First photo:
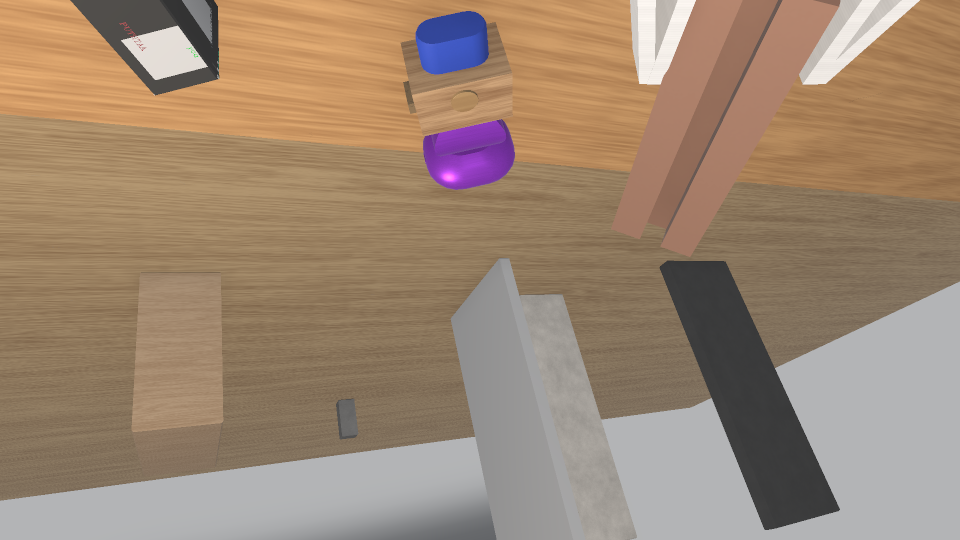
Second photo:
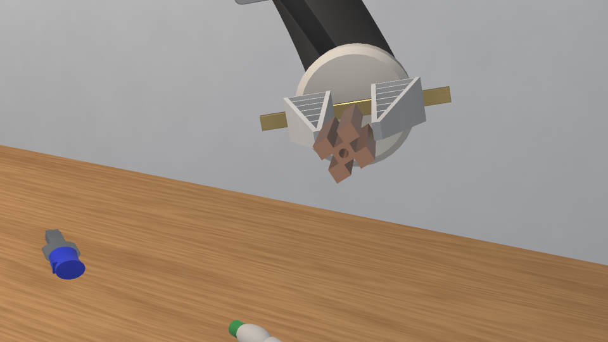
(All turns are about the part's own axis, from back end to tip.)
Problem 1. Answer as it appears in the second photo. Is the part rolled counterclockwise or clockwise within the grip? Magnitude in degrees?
24° counterclockwise

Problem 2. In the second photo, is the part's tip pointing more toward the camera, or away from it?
toward

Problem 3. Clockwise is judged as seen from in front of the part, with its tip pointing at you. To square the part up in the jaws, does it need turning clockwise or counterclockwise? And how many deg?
24° clockwise

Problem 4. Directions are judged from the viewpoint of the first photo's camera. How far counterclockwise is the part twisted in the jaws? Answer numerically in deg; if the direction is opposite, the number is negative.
-24
